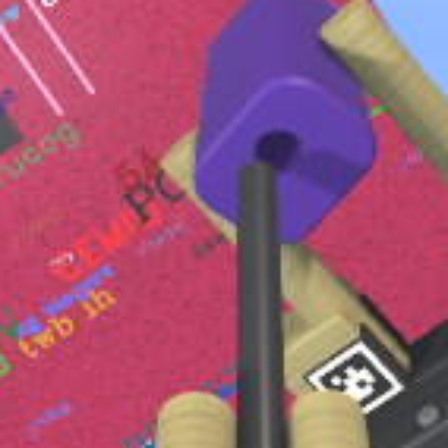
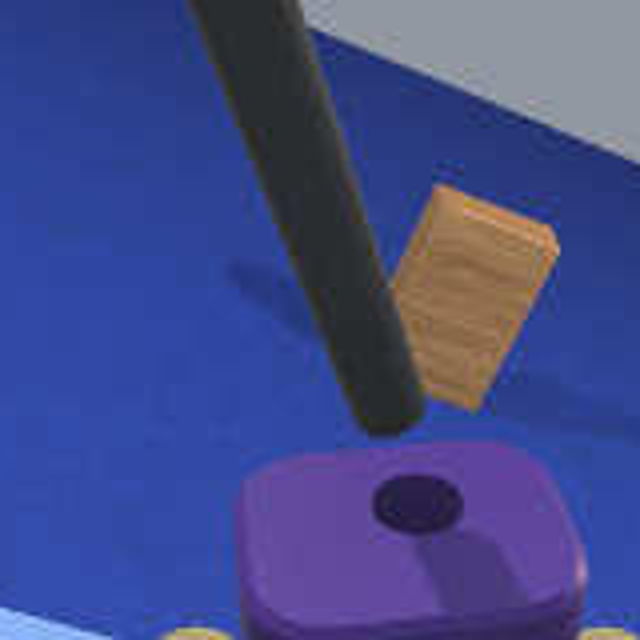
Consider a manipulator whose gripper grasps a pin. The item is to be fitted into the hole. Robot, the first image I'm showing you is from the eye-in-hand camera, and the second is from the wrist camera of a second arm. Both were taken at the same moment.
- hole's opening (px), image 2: (417, 503)
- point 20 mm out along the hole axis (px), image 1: (281, 203)
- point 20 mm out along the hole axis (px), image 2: (425, 329)
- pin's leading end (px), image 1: (257, 175)
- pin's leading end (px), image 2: (389, 407)
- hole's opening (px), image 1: (278, 152)
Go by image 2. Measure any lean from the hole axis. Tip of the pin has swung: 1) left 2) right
2
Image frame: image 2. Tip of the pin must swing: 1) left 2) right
1
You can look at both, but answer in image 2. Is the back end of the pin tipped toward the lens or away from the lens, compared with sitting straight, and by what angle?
Toward the lens, 16°
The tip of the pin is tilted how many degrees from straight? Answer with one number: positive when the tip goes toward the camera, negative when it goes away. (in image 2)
-16°
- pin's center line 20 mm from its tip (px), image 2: (336, 261)
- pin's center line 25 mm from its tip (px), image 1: (259, 290)
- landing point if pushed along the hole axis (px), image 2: (387, 485)
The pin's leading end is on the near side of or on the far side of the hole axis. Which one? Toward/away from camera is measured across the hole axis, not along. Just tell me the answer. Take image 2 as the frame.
far side
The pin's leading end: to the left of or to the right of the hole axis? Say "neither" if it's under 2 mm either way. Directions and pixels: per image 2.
left
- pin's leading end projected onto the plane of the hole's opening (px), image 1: (256, 152)
